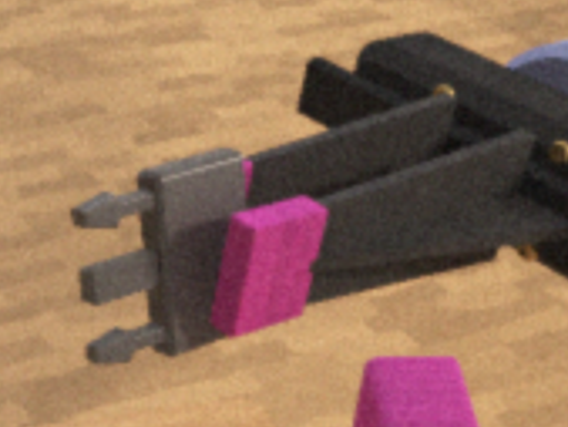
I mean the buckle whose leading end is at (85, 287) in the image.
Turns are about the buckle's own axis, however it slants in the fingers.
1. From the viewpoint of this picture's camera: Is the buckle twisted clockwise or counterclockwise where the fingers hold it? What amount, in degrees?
18 degrees counterclockwise
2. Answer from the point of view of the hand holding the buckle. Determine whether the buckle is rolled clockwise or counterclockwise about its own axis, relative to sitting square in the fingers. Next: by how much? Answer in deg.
18 degrees clockwise
